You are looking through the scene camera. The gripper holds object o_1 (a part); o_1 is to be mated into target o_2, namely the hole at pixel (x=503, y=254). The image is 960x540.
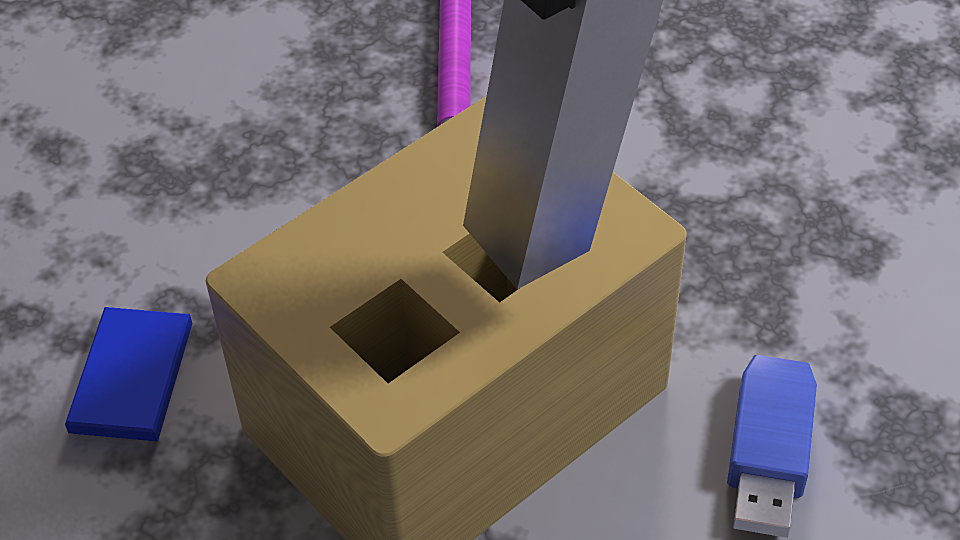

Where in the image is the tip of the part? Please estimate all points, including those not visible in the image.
(526,238)

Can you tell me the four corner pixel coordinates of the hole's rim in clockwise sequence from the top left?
(442,252), (506,208), (564,256), (499,302)

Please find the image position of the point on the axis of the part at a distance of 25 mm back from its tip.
(546,154)

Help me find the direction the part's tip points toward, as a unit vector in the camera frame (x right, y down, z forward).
[-0.12, 0.59, 0.80]

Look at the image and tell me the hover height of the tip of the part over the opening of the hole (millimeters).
21.0

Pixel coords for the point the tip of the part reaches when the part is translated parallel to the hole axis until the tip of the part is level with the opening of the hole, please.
(526,305)

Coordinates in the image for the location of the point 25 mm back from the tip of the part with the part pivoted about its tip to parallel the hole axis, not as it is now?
(526,148)

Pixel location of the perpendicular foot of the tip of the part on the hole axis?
(502,186)

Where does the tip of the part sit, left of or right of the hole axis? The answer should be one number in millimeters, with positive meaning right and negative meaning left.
4.6

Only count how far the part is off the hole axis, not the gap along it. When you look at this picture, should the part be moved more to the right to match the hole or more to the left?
left

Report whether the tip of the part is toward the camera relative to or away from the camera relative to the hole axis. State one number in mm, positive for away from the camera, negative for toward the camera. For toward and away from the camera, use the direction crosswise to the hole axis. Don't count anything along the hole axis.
-13.4

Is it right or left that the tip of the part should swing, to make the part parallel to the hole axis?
right

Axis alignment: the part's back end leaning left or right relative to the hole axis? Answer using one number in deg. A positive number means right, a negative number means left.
8

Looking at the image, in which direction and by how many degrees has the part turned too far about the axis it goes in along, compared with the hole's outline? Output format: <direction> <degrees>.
clockwise 5

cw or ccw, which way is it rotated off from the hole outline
cw

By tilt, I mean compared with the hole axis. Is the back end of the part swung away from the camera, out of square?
No

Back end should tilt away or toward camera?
away

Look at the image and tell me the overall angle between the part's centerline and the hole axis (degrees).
9
